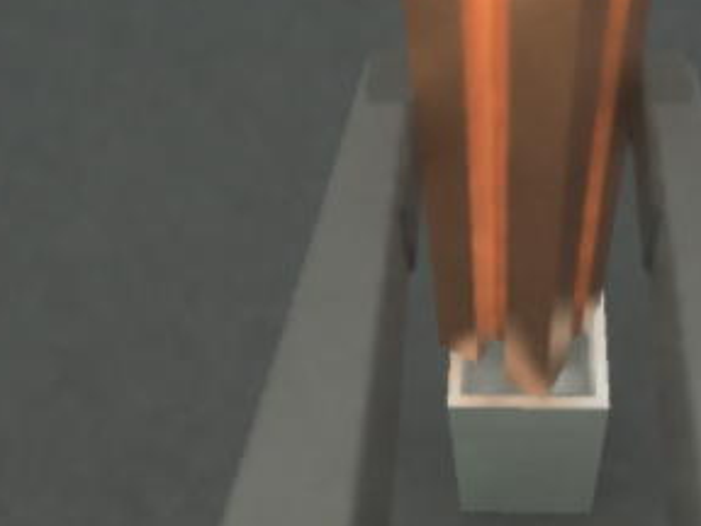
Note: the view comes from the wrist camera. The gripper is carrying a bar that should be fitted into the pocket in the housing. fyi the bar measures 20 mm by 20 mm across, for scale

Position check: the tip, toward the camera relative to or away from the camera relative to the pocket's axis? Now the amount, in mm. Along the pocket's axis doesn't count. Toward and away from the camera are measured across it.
Away, 1.3 mm
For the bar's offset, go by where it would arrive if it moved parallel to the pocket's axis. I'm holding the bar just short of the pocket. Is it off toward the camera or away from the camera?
It's off away from the camera.
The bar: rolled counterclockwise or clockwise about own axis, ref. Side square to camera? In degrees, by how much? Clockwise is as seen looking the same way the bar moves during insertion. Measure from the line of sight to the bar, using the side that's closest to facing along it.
Clockwise, 28°
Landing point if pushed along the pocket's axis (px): (521, 326)
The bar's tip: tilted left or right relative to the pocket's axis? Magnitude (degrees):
Left, 1°
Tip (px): (521, 323)
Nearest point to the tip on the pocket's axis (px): (528, 331)
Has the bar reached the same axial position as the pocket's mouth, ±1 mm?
Yes
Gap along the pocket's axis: 0.9 mm
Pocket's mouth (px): (528, 333)
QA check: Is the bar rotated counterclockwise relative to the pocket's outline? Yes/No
No
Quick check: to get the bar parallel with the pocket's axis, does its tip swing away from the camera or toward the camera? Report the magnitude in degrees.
Toward, 1°
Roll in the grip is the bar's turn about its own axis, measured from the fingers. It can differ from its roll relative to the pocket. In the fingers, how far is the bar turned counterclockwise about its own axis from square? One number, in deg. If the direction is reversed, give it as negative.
-29
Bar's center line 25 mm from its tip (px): (523, 247)
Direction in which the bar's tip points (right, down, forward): [-0.01, 0.62, 0.79]
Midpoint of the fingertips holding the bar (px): (529, 86)
